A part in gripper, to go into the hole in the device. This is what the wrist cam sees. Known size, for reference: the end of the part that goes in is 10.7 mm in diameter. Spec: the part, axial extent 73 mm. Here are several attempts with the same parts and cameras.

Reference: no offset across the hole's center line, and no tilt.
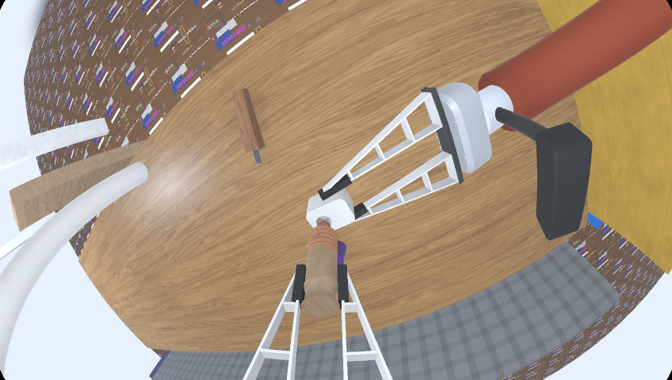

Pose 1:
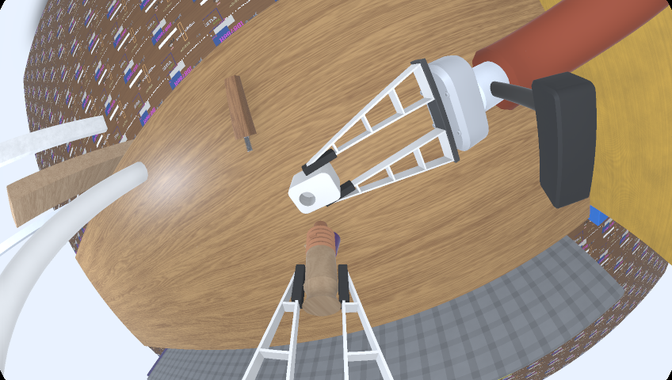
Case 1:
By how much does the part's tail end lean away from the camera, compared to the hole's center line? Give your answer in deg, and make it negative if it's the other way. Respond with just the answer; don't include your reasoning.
0
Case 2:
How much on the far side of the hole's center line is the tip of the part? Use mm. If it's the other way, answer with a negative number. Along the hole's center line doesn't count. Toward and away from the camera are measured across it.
+21.1
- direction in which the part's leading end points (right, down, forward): [-0.06, -0.49, 0.87]

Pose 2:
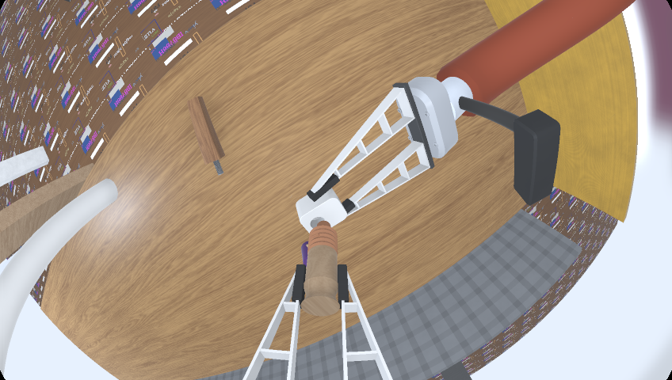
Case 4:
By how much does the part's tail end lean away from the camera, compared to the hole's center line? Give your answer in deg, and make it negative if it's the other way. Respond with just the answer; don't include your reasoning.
-4
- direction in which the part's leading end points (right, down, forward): [-0.01, -0.49, 0.87]

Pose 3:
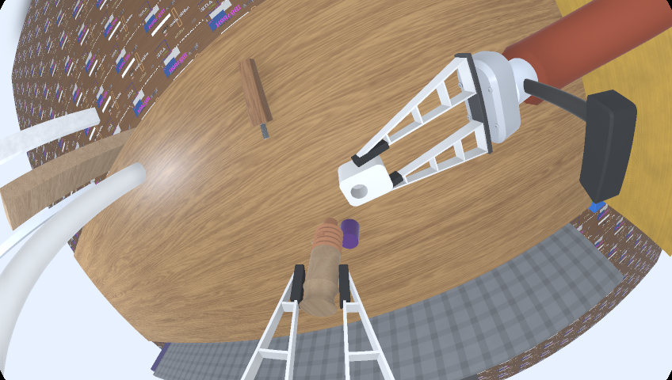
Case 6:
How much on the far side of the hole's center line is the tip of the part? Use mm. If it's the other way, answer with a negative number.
+24.9
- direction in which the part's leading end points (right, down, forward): [0.08, -0.55, 0.83]

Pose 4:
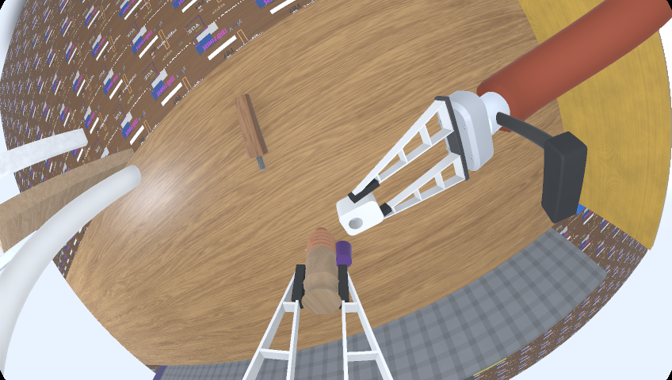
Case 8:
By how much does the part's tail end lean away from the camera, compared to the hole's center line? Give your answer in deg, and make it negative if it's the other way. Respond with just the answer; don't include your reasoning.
-9
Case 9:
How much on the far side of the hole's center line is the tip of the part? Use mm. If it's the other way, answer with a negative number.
-6.2
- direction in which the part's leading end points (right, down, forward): [-0.05, -0.36, 0.93]

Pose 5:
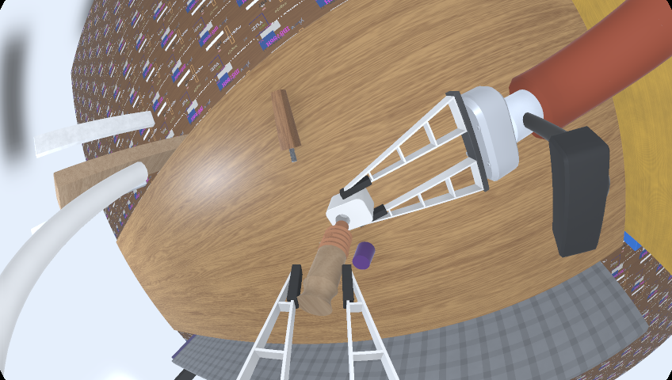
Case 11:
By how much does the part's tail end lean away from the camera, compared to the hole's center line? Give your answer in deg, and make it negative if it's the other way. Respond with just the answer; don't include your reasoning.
+2
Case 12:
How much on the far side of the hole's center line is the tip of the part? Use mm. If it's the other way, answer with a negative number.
-3.9
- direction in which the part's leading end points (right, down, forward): [0.23, -0.50, 0.83]
